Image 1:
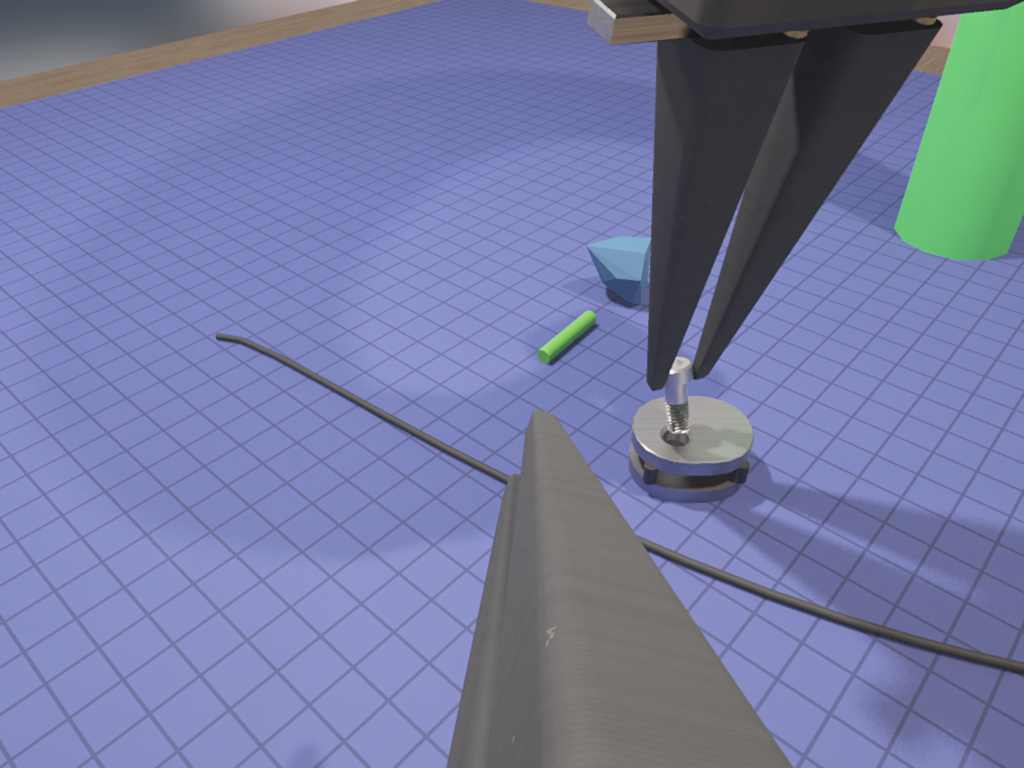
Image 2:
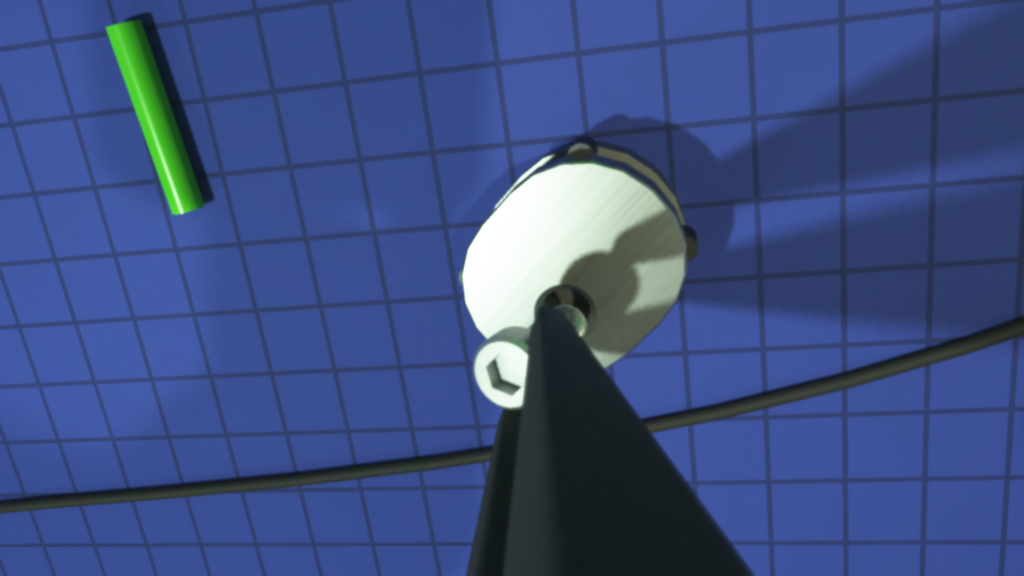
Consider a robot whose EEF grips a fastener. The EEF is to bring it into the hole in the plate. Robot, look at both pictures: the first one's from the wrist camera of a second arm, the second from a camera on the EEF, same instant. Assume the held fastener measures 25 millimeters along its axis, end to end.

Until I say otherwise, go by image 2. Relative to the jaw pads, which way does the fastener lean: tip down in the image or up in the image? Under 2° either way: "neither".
up
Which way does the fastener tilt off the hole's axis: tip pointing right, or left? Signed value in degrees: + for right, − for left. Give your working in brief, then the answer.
Tip at [567, 324]
20 mm back along its center line: [519, 363]
If it were straight, that would be at [553, 372]
The difference has a component of 34.7 px left
At about 6.29 px/mm, that's 34.7 / 6.29 = 5.5 mm
Its back end leans asin(5.5 / 20) = 16° that way, so its tip points right
Final answer: 16
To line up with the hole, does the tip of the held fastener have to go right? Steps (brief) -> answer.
Tip at [567, 324], hole at [565, 314]
Gap along the axis ≈ 4.0 mm
Pushed straight in, it lands at [570, 316]
Its miss has a component of 5.6 px right
Scale that way ≈ 5.43 px/mm
Offset = 5.6 / 5.43 = 1.0 mm
Final answer: no
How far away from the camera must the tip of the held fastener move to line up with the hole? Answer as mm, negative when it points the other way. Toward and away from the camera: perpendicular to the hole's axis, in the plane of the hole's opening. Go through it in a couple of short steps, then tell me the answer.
Image 2: tip at [567, 324], hole at [565, 314]
Image 1: tip at [679, 428], hole at [676, 435]
Let g be the gap along the axis, d the offset away from image 2's camera, and s the offset to the right in image 2
s ≈ 1.0 mm
In image 2 it looks 1.7 mm out along the axis: 0.39 g + 0.92 d - 0.01 s = 1.7
In image 1 it looks 2.4 mm out along the axis: 0.75 g - 0.43 d - 0.5 s = 2.4
Solving: g = 4.0 mm, d = 0.2 mm
Final answer: -0.2
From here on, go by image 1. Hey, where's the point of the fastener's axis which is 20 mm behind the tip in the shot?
[674, 377]
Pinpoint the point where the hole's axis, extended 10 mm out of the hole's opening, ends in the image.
[679, 413]
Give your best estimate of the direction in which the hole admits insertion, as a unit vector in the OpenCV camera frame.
[0.02, 0.79, 0.62]
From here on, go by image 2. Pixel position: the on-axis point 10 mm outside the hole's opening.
[558, 335]
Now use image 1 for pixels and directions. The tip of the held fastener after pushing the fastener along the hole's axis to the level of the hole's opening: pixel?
[677, 437]
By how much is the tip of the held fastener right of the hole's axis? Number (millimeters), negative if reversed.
0.6
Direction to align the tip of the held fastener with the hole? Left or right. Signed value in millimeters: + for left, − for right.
0.6
